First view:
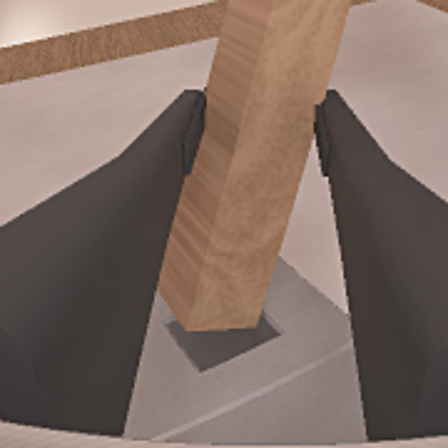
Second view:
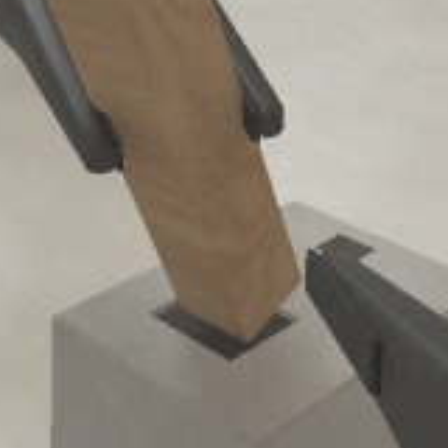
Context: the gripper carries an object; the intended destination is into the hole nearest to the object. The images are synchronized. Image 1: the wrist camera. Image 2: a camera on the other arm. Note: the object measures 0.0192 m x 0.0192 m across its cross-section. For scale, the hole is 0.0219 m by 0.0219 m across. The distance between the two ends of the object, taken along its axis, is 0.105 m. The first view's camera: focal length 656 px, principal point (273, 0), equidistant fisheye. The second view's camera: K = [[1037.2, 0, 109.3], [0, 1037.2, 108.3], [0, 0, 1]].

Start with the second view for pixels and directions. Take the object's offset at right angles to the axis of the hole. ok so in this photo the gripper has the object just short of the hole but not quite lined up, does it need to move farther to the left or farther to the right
farther to the left
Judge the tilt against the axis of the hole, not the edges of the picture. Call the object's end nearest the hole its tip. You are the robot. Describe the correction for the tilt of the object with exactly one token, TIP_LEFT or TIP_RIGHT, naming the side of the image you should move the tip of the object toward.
TIP_LEFT
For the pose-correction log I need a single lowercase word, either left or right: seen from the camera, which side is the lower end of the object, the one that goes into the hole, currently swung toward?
right
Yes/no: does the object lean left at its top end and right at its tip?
yes
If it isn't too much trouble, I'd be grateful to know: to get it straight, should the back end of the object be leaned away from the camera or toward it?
Away
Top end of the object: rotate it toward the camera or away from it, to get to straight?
Away
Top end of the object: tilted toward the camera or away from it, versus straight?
Toward
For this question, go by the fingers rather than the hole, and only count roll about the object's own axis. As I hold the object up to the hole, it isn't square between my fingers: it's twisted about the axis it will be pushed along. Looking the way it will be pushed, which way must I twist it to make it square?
Clockwise
